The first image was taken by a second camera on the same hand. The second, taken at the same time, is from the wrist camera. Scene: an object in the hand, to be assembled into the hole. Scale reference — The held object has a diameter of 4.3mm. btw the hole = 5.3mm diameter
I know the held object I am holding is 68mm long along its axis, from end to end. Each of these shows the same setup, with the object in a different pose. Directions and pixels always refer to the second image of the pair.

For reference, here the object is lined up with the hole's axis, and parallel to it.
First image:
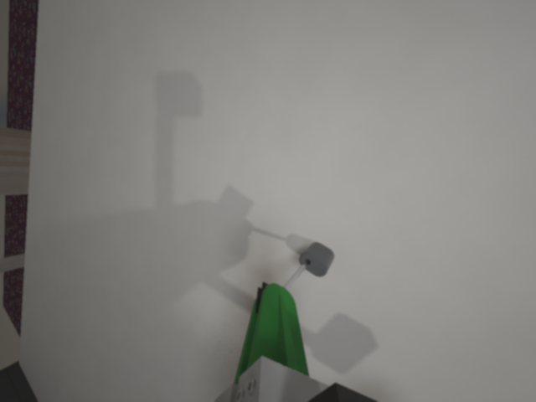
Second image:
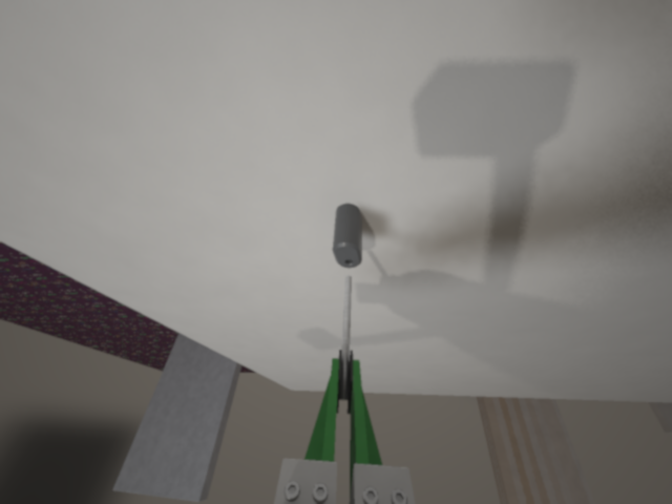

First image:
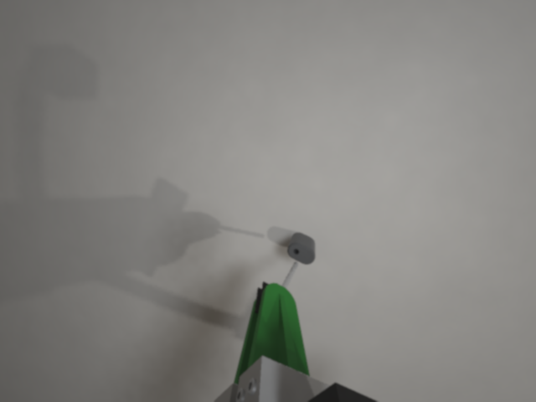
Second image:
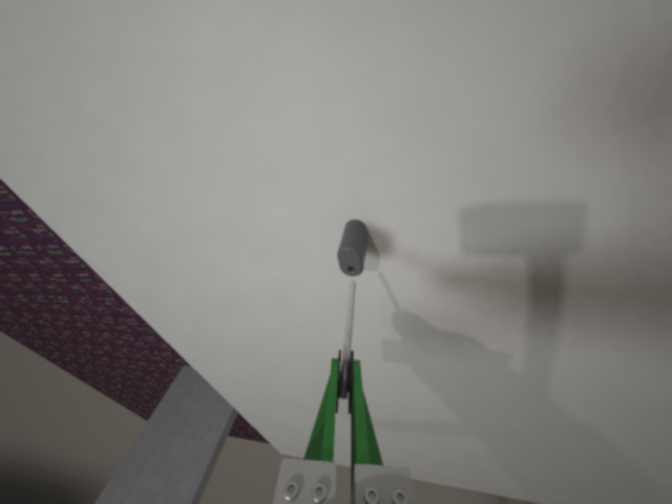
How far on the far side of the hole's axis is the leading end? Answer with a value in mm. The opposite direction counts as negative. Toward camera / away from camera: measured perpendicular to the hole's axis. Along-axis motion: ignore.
-4
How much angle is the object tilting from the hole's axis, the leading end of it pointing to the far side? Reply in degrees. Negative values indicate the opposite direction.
-6
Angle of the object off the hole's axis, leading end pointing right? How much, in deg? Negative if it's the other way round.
-5
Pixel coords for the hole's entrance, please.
(351, 269)
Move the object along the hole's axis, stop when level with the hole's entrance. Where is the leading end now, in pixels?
(356, 265)

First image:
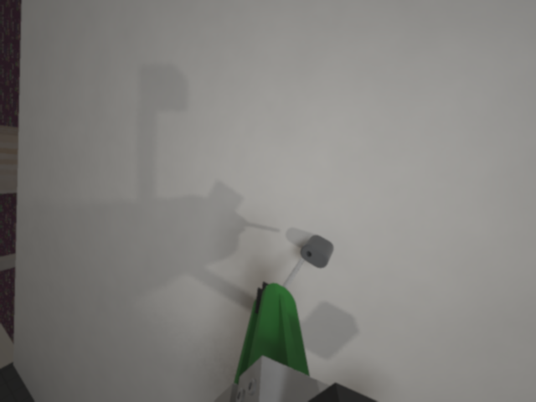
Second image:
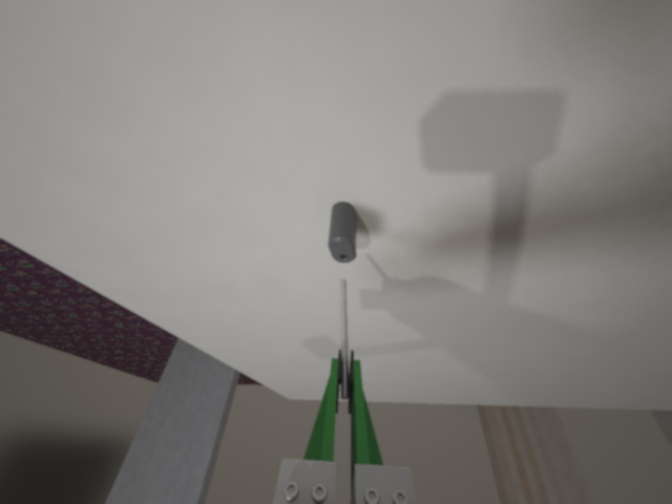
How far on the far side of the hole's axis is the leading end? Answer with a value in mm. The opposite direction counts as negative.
1
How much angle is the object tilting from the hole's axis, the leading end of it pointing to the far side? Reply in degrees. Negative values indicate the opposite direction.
3
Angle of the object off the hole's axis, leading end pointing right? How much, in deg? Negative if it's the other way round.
-3
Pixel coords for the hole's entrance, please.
(344, 257)
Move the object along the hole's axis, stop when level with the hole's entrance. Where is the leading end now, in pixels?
(344, 258)

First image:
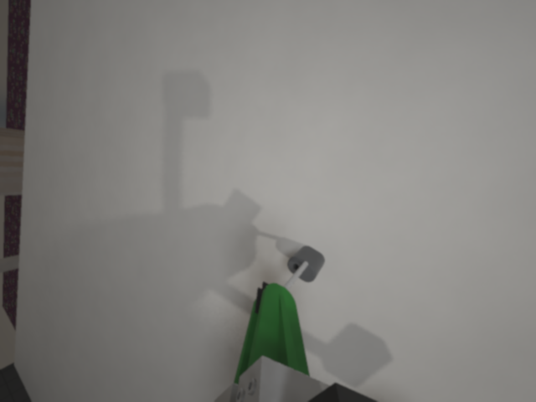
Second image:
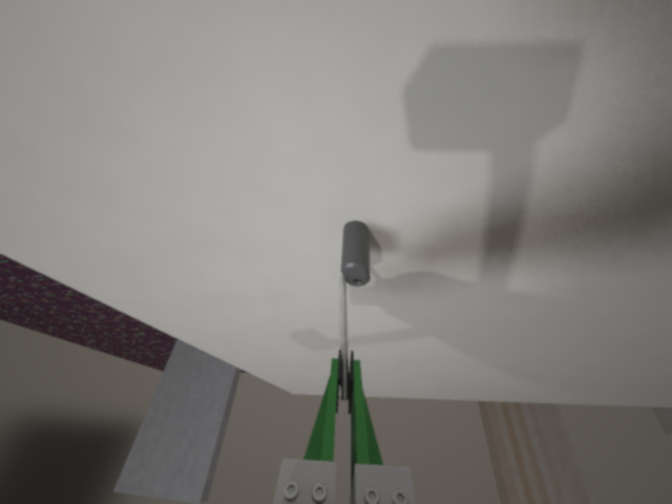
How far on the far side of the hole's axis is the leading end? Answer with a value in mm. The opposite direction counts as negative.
-5
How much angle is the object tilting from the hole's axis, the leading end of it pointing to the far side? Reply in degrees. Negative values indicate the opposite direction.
0
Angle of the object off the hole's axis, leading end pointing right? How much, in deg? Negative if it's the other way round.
-4
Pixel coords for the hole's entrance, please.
(357, 281)
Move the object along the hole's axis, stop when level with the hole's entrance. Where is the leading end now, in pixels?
(342, 276)
